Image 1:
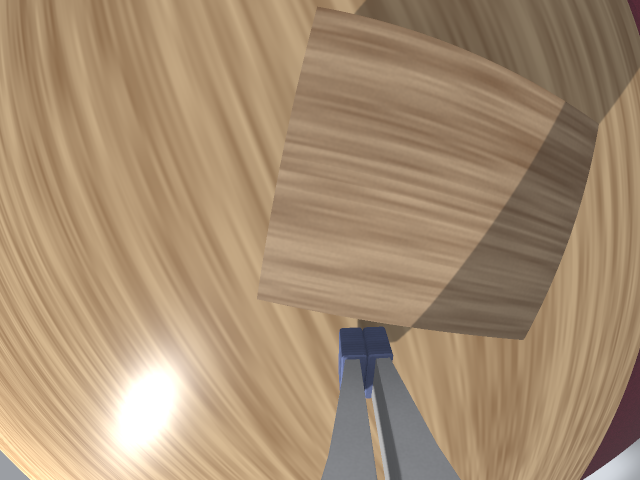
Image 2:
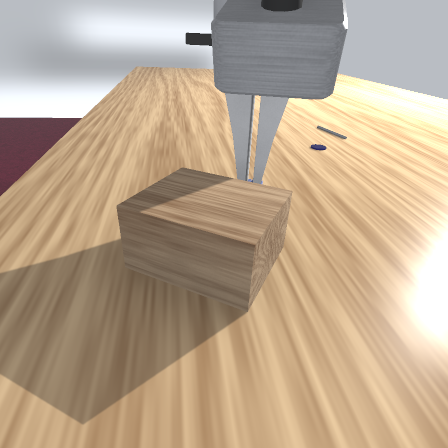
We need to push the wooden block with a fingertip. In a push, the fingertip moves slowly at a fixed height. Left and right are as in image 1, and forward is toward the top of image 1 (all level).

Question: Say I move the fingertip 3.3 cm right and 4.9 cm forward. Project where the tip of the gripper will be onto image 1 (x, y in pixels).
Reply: (467, 221)

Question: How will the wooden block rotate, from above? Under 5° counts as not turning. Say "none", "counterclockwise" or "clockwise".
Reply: counterclockwise

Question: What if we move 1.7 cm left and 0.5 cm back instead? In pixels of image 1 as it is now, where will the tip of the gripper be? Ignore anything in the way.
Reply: (314, 359)
